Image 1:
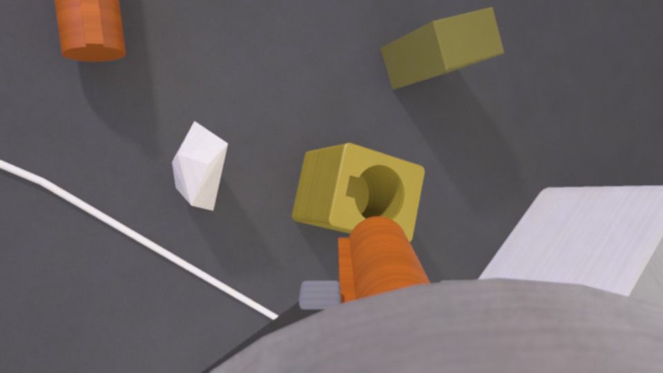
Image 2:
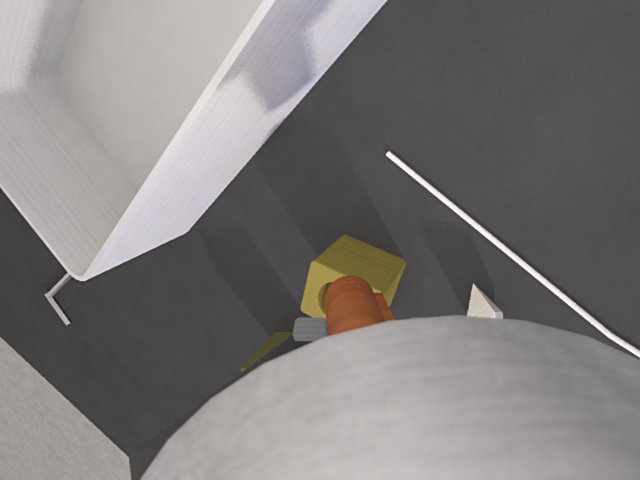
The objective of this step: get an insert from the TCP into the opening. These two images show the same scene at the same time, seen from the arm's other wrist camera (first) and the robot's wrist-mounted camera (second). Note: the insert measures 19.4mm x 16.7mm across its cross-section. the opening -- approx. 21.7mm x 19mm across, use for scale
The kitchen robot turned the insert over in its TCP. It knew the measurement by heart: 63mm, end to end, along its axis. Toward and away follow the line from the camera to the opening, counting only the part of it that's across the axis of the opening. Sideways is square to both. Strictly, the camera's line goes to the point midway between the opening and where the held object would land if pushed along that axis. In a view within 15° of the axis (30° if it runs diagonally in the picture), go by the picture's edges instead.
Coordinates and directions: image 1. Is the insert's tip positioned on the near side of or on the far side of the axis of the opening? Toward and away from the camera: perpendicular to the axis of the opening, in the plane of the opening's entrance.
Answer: near side
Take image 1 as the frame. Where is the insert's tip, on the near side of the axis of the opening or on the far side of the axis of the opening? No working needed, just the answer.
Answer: near side
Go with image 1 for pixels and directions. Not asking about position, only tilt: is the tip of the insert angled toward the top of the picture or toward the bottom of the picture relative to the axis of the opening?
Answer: up
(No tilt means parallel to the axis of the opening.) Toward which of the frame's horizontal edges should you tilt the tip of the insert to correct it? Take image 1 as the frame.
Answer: Toward the bottom edge
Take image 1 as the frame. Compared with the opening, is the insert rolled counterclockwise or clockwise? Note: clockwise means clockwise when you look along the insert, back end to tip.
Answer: counterclockwise
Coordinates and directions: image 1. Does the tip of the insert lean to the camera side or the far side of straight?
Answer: It leans to the far side, by 26°.
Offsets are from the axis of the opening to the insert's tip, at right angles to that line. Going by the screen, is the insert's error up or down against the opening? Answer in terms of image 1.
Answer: The error is down on the screen.
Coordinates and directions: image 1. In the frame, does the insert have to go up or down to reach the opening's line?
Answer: It has to go up in the frame.
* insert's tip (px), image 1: [377, 245]
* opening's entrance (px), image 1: [380, 194]
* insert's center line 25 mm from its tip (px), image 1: [387, 279]
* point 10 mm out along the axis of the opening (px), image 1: [397, 194]
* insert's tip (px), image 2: [349, 298]
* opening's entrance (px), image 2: [338, 303]
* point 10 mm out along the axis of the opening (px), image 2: [328, 316]
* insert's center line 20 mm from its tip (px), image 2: [354, 322]
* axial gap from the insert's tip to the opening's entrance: 16.3 mm
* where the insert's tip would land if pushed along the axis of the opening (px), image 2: [366, 277]
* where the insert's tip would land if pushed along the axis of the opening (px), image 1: [349, 240]
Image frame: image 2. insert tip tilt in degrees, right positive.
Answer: -15
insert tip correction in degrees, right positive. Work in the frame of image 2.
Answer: 15
